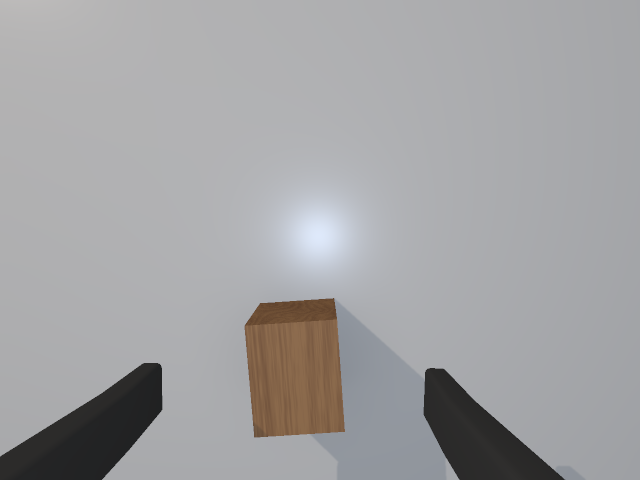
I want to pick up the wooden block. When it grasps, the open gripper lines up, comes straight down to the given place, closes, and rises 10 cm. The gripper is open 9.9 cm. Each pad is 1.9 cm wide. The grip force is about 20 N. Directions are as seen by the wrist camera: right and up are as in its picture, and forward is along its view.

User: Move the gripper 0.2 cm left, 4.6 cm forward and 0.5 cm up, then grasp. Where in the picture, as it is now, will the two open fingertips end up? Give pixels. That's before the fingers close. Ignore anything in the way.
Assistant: (197, 340) and (394, 344)

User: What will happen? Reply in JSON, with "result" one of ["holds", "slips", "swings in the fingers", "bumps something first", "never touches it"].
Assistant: {"result": "holds"}

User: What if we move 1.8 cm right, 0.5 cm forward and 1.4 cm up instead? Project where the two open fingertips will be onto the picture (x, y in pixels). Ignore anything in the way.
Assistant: (213, 348) and (466, 353)

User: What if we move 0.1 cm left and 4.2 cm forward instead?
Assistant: (197, 353) and (398, 357)
